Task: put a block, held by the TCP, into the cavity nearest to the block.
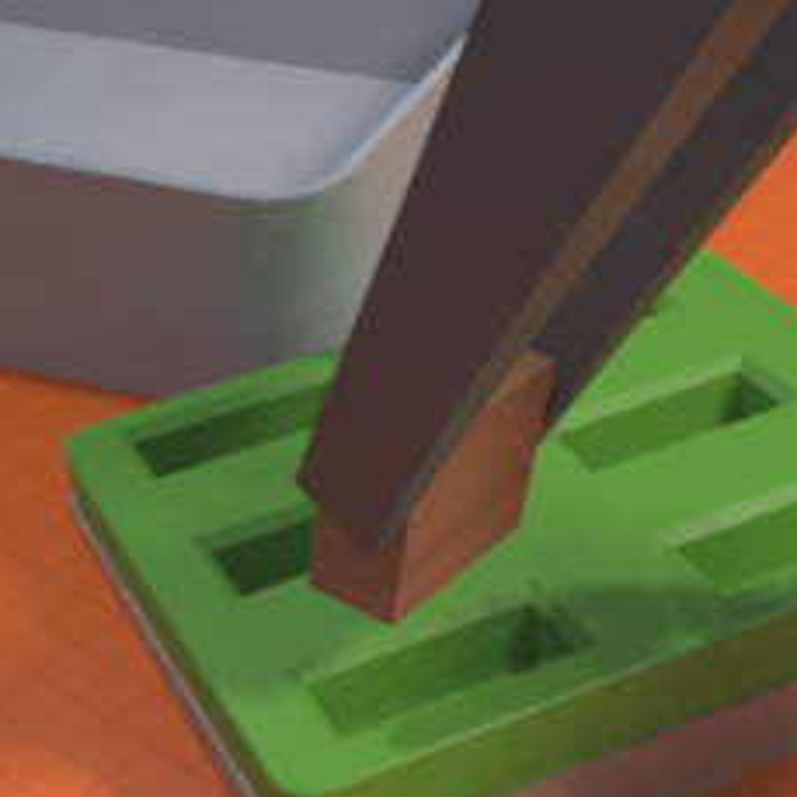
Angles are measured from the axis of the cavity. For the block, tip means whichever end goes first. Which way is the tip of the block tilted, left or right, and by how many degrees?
Left, 16 degrees
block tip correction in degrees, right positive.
16
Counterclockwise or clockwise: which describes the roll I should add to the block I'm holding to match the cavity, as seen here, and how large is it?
Clockwise, 34°.
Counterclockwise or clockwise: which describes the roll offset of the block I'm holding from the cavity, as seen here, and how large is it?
Counterclockwise, 34°.
